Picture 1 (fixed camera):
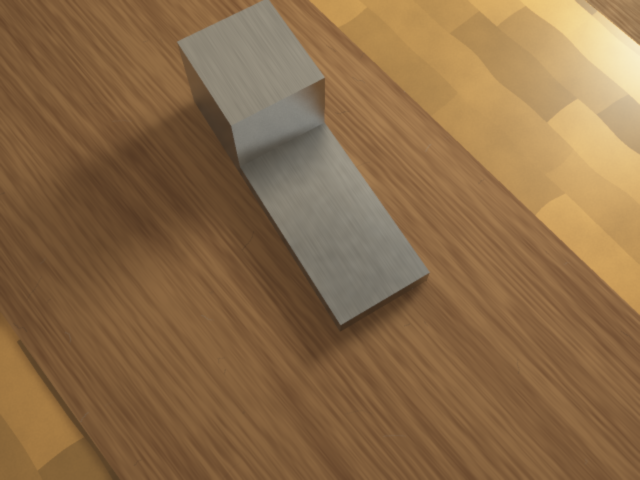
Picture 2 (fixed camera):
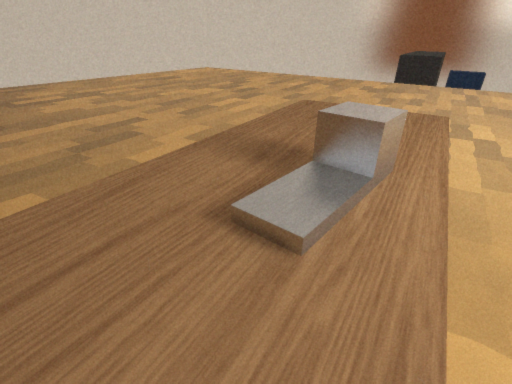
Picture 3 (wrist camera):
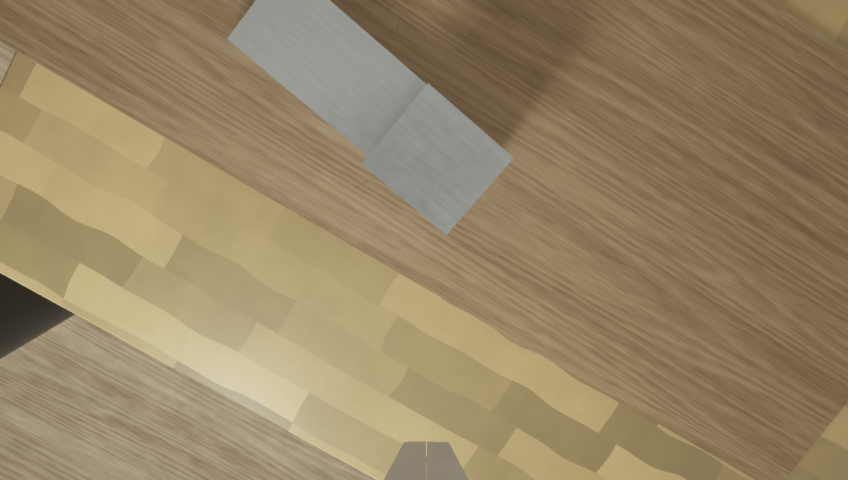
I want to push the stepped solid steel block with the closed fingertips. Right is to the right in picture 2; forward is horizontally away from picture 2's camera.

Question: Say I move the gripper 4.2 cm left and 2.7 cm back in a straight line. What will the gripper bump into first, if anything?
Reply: Nothing
